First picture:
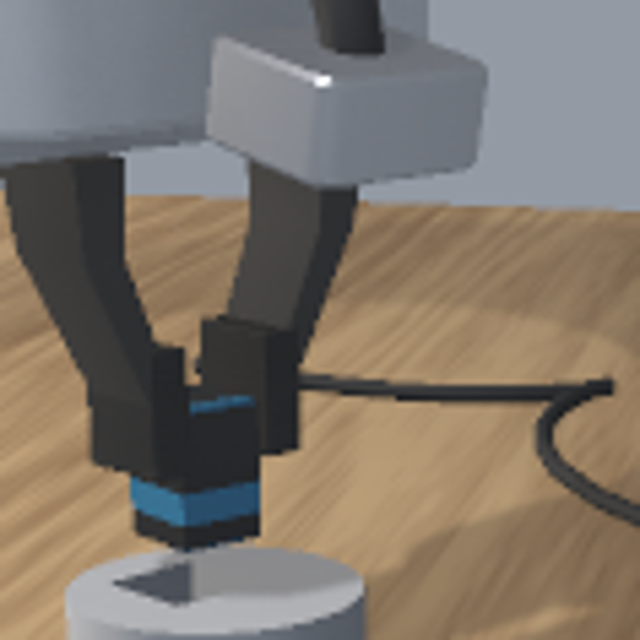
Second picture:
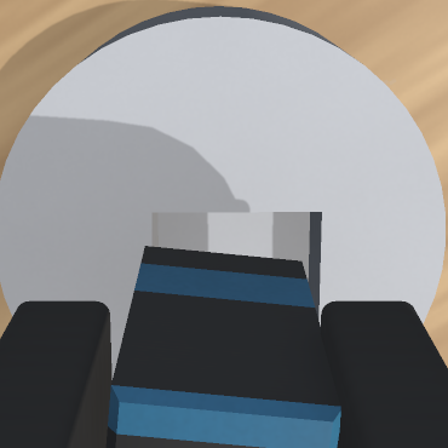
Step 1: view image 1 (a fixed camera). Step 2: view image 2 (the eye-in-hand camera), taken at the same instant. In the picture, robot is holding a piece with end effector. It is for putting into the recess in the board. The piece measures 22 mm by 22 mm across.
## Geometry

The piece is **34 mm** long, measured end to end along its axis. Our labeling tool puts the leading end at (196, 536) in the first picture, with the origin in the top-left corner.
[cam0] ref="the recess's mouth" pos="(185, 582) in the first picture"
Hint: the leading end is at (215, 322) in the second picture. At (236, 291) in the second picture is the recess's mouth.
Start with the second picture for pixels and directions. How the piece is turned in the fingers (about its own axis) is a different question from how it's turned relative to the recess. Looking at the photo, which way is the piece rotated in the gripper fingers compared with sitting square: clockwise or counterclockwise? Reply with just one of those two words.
clockwise
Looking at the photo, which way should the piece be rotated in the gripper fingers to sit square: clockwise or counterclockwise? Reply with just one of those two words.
counterclockwise
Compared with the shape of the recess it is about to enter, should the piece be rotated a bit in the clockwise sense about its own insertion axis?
No
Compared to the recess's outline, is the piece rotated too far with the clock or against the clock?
with
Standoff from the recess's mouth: 10.9 mm
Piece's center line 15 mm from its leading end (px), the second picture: (215, 384)
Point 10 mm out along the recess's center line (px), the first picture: (183, 542)
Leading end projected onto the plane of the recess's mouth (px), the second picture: (215, 286)
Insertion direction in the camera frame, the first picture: [-0.01, 0.95, 0.30]
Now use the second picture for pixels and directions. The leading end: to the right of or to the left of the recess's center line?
Left
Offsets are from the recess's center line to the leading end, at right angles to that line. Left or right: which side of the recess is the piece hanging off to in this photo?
left
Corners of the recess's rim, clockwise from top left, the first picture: (106, 583), (192, 560), (263, 582), (178, 606)
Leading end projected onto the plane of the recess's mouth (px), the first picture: (198, 580)
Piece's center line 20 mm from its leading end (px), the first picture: (194, 455)
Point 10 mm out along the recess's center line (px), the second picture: (238, 323)
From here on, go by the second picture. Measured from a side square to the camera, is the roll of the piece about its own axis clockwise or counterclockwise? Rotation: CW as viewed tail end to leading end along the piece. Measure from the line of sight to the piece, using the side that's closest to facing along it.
Clockwise
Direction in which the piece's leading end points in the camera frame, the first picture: [-0.01, 0.96, 0.29]
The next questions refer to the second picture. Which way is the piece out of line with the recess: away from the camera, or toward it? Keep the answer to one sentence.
It is out of line toward the camera.
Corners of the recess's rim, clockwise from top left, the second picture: (151, 212), (322, 212), (317, 367), (154, 367)
